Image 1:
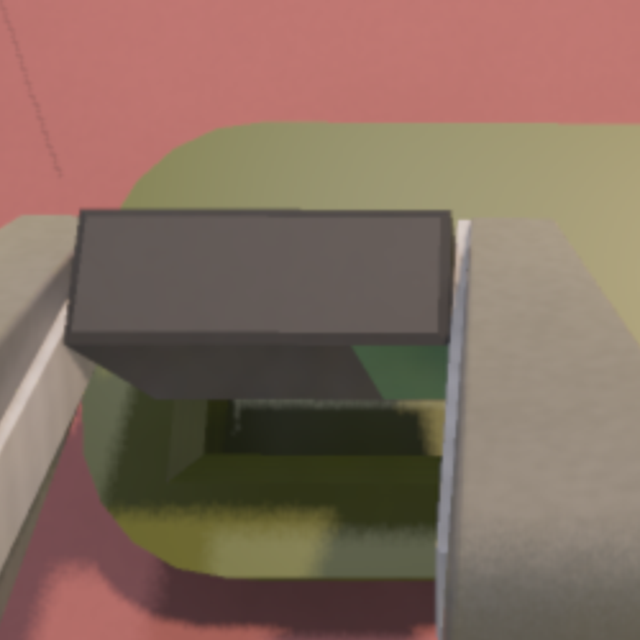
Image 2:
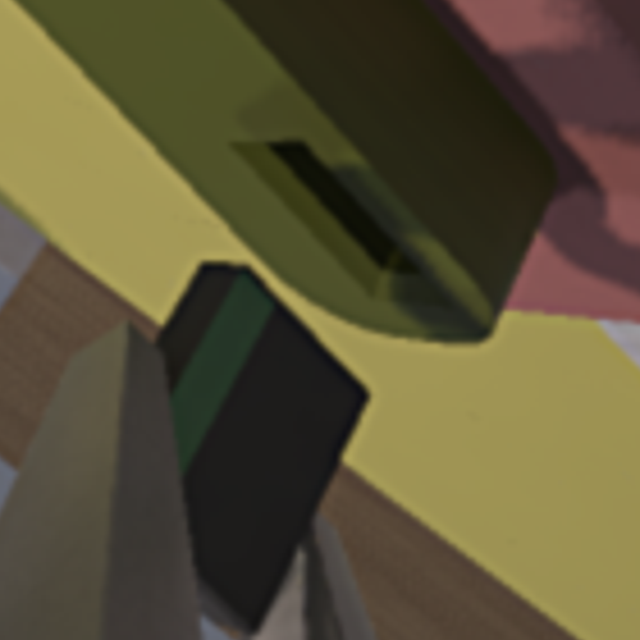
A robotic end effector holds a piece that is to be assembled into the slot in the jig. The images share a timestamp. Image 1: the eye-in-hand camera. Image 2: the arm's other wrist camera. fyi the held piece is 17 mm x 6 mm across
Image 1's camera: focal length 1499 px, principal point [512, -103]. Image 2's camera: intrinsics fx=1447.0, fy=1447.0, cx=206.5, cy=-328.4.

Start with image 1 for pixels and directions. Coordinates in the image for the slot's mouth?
[348, 393]
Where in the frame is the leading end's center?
[313, 345]
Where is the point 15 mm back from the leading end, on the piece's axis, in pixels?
[275, 296]
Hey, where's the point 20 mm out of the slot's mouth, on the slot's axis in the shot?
[311, 341]
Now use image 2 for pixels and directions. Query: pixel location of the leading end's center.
[288, 323]
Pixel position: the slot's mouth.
[339, 224]
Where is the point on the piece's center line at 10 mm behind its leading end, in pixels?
[229, 435]
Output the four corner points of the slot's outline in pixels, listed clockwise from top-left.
[250, 154], [302, 154], [429, 294], [374, 288]
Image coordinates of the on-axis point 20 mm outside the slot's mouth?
[223, 441]
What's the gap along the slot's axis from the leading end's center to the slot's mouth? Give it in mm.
9 mm
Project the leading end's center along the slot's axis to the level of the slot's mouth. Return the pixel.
[337, 233]
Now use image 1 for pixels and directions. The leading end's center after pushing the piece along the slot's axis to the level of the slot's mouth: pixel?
[329, 368]
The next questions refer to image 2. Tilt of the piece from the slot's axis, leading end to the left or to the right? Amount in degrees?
0°
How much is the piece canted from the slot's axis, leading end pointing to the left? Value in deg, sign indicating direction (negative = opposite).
0
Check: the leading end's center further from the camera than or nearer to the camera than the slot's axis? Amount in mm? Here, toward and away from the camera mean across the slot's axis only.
further, 2 mm
